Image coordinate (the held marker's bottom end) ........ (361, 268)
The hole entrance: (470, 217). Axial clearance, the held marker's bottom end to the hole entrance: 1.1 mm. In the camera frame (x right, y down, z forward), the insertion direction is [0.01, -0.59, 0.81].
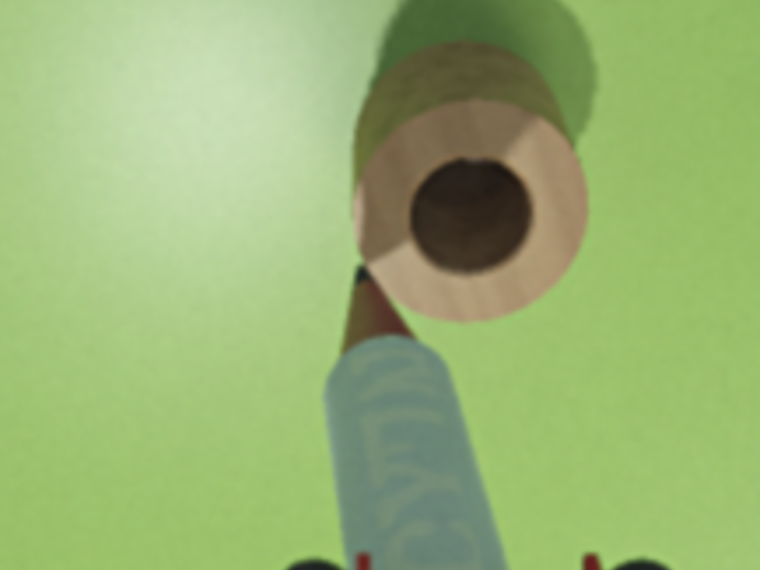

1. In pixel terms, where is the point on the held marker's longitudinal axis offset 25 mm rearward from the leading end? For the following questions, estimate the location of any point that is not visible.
(380, 356)
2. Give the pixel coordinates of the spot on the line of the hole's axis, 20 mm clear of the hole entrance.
(482, 282)
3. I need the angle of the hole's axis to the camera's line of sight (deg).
23 deg
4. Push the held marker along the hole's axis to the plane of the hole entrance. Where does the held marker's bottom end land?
(361, 265)
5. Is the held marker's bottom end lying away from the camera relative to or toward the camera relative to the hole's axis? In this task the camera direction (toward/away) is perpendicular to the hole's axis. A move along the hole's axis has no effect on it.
Away
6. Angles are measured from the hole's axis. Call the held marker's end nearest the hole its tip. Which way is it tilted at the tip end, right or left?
left
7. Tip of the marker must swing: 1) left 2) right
2
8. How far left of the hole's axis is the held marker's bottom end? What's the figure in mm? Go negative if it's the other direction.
+15.2
